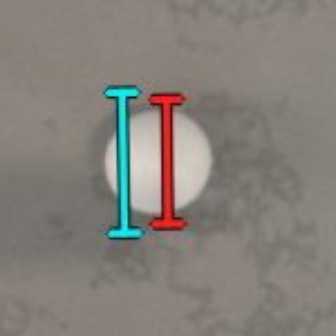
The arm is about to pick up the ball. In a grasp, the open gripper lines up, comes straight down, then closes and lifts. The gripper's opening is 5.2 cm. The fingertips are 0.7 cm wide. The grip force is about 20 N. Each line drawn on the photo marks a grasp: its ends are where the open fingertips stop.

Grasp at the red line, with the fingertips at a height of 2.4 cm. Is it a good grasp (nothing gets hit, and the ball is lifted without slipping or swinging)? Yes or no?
Yes
